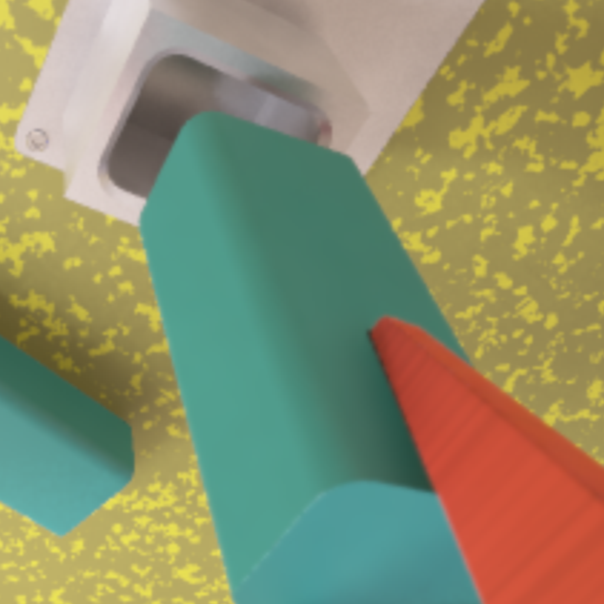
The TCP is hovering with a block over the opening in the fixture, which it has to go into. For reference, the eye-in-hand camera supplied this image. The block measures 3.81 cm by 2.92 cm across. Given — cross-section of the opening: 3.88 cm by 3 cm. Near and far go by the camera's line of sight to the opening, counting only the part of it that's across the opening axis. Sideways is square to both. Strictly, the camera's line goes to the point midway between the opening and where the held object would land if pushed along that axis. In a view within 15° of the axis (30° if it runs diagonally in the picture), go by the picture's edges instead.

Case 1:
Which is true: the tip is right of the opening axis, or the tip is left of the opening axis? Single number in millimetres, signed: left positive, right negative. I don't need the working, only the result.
-3.5
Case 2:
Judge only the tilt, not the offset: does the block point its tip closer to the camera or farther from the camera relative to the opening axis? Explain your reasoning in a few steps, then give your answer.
Tip at [245, 199]
50 mm back along its center line: [314, 368]
If it were straight, that would be at [294, 344]
The difference has a component of 31.7 px farther from the camera
At about 4.92 px/mm, that's 31.7 / 4.92 = 6.4 mm
Its back end leans asin(6.4 / 50) = 7° that way, so its tip points closer to the camera
So: Closer
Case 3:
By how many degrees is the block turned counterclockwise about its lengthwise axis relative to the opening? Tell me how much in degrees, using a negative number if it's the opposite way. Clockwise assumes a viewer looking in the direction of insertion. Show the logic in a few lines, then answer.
Across its tip, its midline runs from [211, 258] to [284, 133]
Matched to the opening, that would run from [208, 257] to [287, 134]
So it's rolled about 3° counterclockwise
So: 3
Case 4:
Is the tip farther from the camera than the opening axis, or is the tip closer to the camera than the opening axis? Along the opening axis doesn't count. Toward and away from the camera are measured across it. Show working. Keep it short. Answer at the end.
Tip at [245, 199], opening at [213, 155]
Gap along the axis ≈ 13.6 mm
Pushed straight in, it lands at [235, 169]
Its miss has a component of 21.4 px farther from the camera
Scale that way ≈ 4.45 px/mm
Offset = 21.4 / 4.45 = 4.8 mm
So: Farther
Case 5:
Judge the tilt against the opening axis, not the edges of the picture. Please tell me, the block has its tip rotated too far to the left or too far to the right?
Too far to the left.
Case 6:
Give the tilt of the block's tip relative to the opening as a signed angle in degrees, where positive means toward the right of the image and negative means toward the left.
-2°
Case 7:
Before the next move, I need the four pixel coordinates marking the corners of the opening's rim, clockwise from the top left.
[163, 47], [333, 125], [255, 248], [97, 184]
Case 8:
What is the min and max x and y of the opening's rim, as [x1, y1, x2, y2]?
[97, 47, 333, 248]
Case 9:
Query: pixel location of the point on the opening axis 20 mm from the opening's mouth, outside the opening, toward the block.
[226, 199]
